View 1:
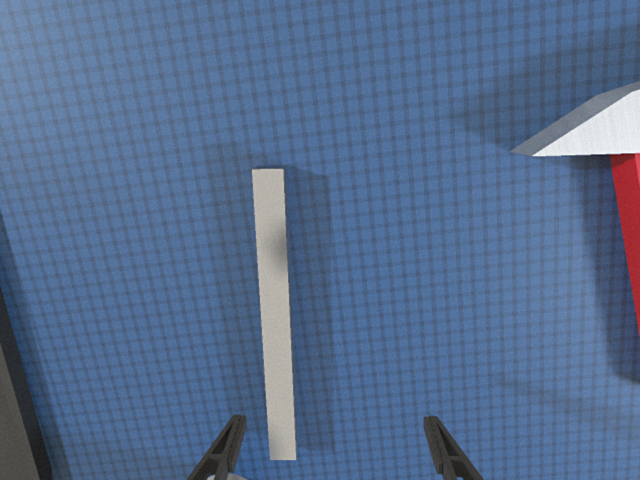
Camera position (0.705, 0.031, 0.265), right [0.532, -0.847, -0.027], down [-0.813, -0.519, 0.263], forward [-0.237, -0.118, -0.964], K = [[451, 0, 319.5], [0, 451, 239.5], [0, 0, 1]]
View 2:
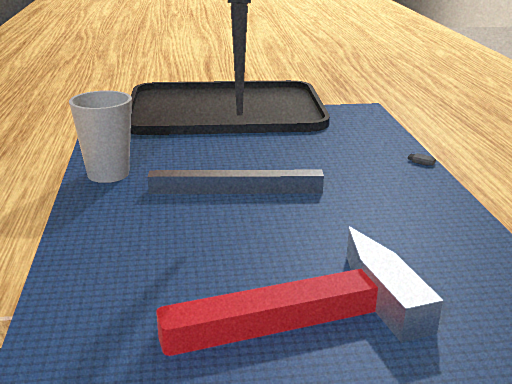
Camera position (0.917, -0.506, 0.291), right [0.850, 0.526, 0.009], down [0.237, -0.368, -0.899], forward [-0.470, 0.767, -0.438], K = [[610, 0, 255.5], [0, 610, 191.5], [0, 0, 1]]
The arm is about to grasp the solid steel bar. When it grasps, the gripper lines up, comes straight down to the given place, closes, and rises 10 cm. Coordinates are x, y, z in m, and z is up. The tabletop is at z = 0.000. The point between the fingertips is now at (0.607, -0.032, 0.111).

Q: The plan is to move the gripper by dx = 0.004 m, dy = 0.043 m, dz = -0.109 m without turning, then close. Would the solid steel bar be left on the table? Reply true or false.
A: false

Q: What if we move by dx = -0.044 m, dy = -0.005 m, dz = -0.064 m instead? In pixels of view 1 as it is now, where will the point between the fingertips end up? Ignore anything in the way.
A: (298, 407)

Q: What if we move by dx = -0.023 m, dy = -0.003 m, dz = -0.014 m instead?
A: (311, 441)

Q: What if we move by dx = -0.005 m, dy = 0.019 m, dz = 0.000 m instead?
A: (286, 406)
